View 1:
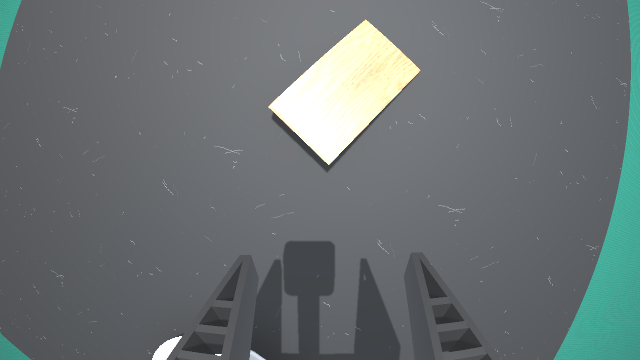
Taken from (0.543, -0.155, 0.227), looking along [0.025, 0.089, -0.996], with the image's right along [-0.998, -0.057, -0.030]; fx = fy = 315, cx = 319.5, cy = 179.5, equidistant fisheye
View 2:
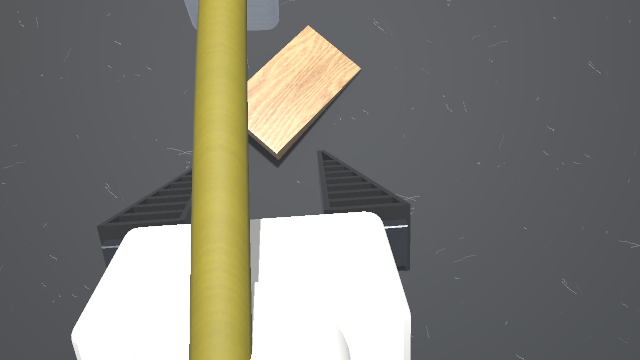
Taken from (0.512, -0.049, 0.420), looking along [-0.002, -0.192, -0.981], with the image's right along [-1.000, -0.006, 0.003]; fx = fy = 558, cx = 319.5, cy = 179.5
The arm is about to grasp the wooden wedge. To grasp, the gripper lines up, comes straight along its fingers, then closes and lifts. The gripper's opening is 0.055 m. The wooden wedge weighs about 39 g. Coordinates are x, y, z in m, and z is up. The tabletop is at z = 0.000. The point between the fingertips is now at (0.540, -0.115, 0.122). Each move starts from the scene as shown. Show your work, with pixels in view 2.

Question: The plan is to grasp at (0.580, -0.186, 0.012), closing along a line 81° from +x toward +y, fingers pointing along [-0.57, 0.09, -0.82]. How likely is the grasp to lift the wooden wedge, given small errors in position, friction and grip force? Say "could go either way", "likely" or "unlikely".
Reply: Open fingertips: (223, 140) and (237, 72)
Their height above the table: 0.012 m
Way in: clear.
The fingers overlap it by 0.010 m from their tips.
They meet a corner or a slope.
That's too steep for friction to hold.
Answer: unlikely

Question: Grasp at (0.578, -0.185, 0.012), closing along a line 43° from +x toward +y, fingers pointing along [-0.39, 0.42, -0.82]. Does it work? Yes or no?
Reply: Open fingertips: (205, 131) and (260, 84)
Their height above the table: 0.012 m
Way in: a finger hits the wooden wedge at (253, 76).
Answer: No
